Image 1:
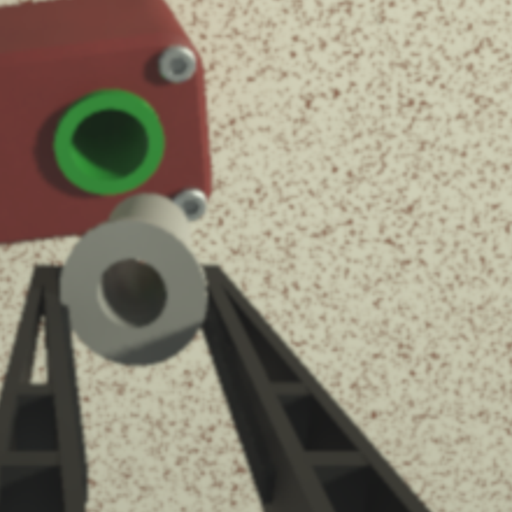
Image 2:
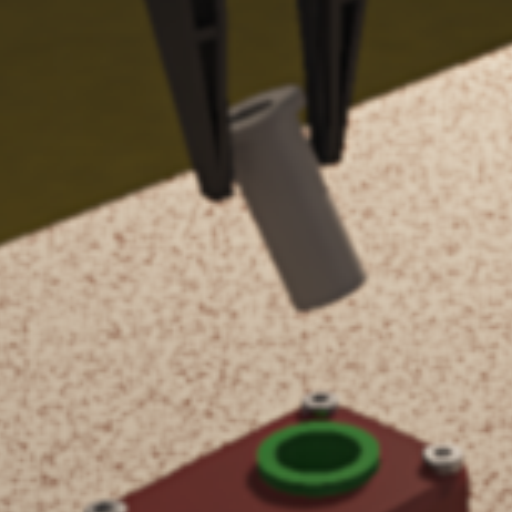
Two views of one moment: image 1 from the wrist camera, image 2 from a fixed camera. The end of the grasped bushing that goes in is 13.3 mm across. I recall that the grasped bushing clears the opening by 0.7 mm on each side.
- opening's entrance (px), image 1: (109, 145)
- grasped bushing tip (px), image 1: (148, 235)
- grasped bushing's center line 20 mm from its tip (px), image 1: (139, 268)
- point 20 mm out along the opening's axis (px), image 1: (123, 195)
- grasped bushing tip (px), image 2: (330, 292)
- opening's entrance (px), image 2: (318, 451)
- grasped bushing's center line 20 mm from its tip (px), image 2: (280, 182)
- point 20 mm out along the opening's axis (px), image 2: (311, 344)
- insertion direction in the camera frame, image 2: [0.07, 0.92, 0.38]
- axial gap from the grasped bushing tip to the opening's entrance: 29.2 mm
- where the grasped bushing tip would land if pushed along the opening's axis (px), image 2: (339, 451)
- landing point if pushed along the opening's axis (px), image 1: (124, 155)

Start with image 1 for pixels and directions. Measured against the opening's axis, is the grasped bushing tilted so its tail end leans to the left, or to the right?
left

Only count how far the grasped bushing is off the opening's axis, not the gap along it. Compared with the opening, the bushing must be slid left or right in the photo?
Left

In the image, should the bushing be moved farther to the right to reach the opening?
No

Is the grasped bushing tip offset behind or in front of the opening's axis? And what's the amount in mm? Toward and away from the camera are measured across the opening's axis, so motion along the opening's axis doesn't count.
2.9 mm behind

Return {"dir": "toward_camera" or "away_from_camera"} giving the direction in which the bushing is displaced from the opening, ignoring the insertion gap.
{"dir": "away_from_camera"}

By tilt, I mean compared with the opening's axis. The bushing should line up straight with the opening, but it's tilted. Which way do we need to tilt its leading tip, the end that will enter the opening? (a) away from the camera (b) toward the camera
b
